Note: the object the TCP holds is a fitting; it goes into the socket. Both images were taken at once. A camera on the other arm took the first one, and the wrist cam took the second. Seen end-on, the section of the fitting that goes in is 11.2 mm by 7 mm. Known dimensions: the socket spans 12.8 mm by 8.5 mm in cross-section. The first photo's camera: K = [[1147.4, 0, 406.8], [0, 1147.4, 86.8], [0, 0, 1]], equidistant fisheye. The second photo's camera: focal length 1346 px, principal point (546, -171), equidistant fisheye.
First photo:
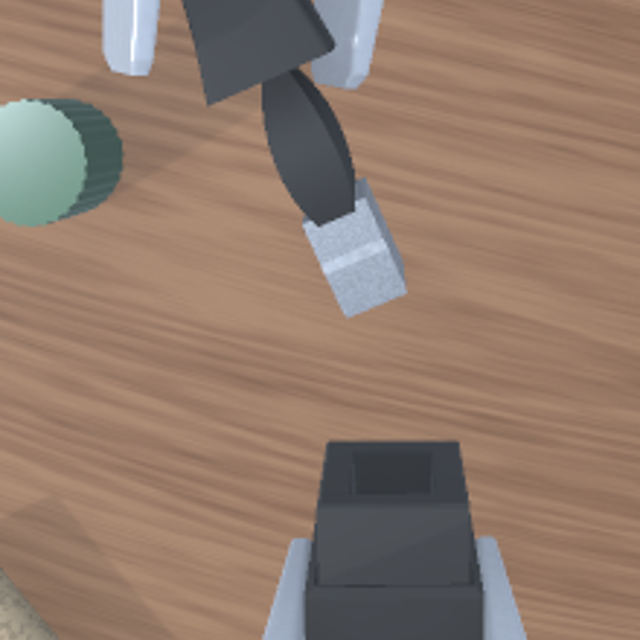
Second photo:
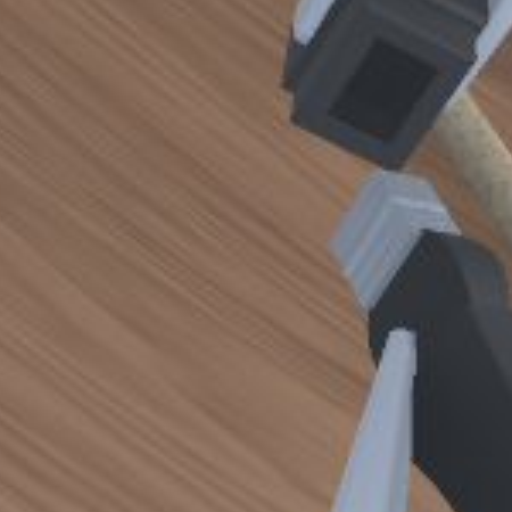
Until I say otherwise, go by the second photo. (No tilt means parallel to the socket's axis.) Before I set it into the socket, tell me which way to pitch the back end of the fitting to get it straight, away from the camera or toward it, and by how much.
Toward the camera by 8°

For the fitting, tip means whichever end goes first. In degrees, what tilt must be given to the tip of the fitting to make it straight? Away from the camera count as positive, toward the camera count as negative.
+8°

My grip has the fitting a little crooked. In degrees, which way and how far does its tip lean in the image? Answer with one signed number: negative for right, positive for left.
22°

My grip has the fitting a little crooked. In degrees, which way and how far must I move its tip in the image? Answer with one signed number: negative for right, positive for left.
-22°

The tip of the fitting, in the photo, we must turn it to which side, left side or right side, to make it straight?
right

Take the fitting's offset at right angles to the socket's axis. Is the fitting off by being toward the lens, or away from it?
Away from the lens, 4 mm.

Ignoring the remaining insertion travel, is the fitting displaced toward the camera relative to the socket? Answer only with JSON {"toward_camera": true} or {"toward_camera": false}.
{"toward_camera": false}

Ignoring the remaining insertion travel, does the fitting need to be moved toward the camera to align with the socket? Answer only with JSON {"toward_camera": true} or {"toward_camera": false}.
{"toward_camera": true}

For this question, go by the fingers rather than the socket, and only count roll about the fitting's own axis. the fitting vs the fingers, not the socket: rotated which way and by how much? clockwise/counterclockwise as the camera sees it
clockwise, 34°

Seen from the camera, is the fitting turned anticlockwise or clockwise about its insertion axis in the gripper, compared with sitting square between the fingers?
Clockwise

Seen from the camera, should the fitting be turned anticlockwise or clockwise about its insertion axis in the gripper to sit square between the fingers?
Anticlockwise
